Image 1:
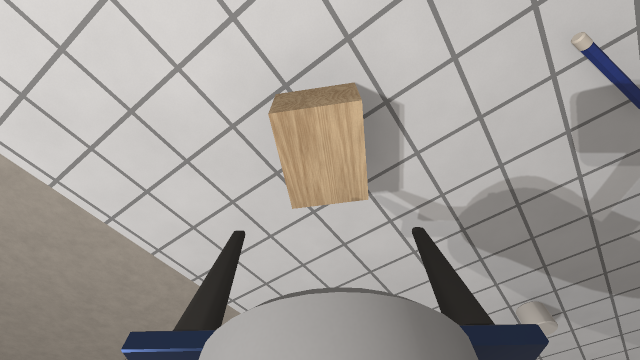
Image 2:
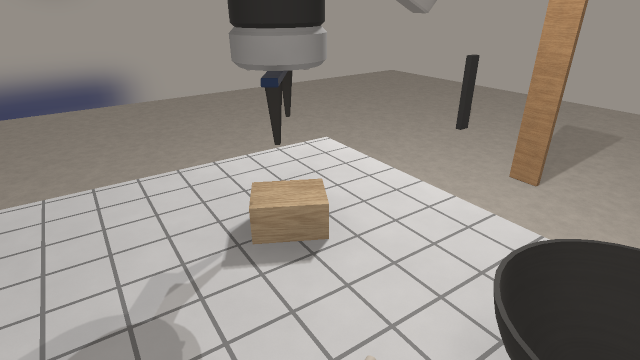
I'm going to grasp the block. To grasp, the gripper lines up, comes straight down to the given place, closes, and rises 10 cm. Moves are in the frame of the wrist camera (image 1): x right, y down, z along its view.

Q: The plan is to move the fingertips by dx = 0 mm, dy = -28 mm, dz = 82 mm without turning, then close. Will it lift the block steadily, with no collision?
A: Yes

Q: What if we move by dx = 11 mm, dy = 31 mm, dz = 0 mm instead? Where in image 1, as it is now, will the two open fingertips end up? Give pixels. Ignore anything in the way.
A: [269, 302] and [436, 299]

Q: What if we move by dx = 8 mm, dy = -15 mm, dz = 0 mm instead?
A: [264, 199] and [431, 196]

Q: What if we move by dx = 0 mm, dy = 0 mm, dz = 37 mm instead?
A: [261, 221] and [391, 218]

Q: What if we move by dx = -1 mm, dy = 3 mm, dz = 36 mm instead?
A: [258, 226] and [389, 224]

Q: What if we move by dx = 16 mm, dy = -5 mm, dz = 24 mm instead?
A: [287, 215] and [428, 212]

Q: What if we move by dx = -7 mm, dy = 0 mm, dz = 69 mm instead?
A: [260, 214] and [369, 212]

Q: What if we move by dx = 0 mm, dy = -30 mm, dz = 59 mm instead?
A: [268, 170] and [383, 168]

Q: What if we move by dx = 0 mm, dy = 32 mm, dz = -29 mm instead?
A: [223, 340] and [438, 336]
